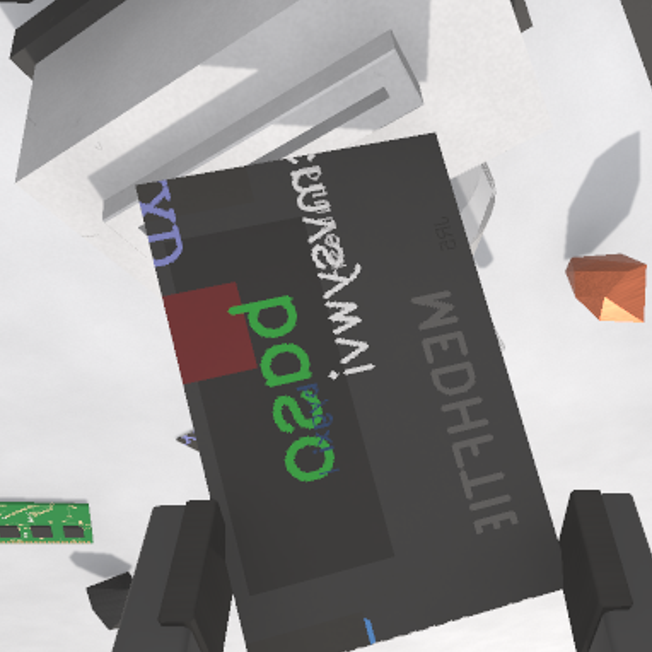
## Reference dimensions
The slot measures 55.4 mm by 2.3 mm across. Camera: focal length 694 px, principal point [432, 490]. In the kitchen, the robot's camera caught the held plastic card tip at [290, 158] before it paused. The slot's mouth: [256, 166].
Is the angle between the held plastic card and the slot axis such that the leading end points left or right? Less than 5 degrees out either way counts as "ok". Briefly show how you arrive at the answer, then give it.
Leading end at [290, 158]
50 mm back along its center line: [362, 423]
If it were straight, that would be at [311, 385]
The difference has a component of 53.7 px right
At about 6.38 px/mm, that's 53.7 / 6.38 = 8.4 mm
Its back end leans asin(8.4 / 50) = 10° that way, so its leading end points left
So: Left
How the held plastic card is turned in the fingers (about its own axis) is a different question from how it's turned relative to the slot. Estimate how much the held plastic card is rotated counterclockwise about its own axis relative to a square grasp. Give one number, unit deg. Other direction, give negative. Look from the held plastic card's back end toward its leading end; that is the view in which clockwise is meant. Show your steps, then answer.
Across its leading end, its midline runs from [143, 184] to [427, 134]
Square in the fingers, that would run from [147, 190] to [428, 127]
So it's rolled about 4° clockwise
So: -4
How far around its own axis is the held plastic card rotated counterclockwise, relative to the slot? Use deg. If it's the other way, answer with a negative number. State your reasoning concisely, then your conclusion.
Across its leading end, its midline runs from [143, 184] to [427, 134]
Matched to the slot, that would run from [177, 218] to [419, 90]
So it's rolled about 28° clockwise
So: -28
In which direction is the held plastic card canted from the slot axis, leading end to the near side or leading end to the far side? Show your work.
If it were straight, the held plastic card would be seen about 37° from end-on
It's seen about 56° from end-on
Its back end leans 56 - 37 = 19° to the far side, so its leading end points to the near side
So: Near side
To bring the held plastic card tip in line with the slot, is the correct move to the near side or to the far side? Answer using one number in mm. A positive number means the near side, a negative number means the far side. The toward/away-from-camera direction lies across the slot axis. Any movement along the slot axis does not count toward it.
-4.7
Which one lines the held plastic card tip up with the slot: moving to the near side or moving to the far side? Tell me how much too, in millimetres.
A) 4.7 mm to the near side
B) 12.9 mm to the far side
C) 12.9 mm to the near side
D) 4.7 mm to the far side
D
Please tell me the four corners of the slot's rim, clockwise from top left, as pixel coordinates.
[138, 227], [383, 86], [389, 97], [146, 234]
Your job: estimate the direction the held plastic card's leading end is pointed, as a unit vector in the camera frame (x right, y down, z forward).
[-0.27, -0.96, 0.12]
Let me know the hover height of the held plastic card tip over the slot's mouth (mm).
4.0 mm
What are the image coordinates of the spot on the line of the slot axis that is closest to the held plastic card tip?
[257, 181]
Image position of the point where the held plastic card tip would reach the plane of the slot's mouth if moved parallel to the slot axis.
[289, 144]
